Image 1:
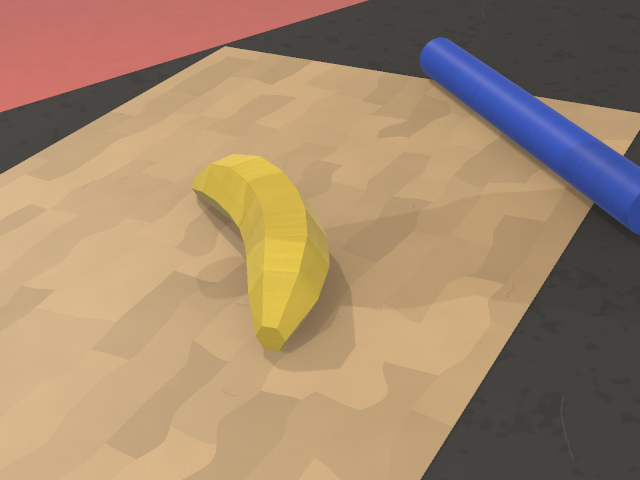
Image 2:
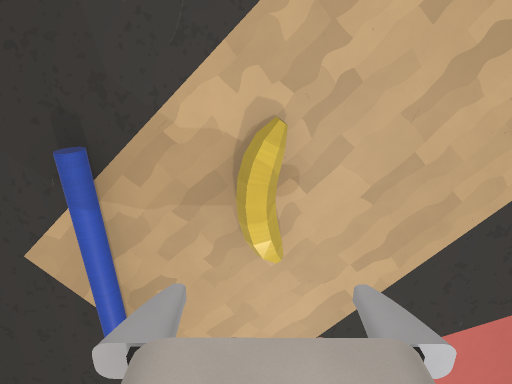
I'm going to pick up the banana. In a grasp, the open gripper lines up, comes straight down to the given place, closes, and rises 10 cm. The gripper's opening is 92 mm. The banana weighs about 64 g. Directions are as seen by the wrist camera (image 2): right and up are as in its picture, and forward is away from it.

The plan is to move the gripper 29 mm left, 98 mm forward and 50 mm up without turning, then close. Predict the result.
It's held firmly, and lifts cleanly.

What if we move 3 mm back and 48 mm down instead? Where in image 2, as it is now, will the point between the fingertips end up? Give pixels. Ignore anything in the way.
(270, 383)

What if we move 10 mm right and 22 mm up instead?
(287, 253)

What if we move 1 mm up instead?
(269, 291)
